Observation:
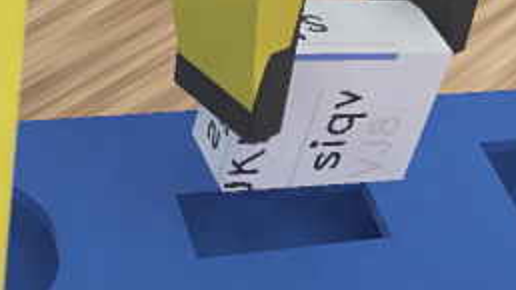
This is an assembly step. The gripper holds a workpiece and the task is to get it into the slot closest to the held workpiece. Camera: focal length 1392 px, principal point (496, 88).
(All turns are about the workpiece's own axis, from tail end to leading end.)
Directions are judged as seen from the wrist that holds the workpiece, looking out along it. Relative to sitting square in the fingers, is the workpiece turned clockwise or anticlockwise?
clockwise
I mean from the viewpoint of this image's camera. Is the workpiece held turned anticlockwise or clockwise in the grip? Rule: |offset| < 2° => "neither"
clockwise
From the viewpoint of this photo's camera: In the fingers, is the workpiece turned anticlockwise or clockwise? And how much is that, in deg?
clockwise, 20°
